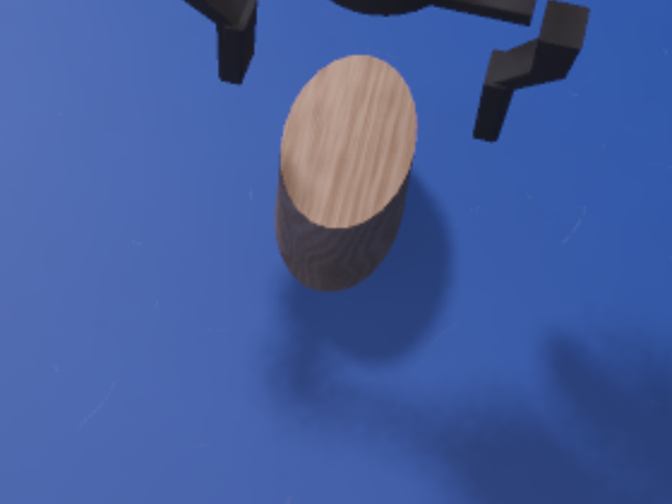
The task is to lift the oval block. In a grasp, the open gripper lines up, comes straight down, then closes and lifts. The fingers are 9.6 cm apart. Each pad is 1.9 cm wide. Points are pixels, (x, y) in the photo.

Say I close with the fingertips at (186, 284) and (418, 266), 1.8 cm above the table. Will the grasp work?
No.
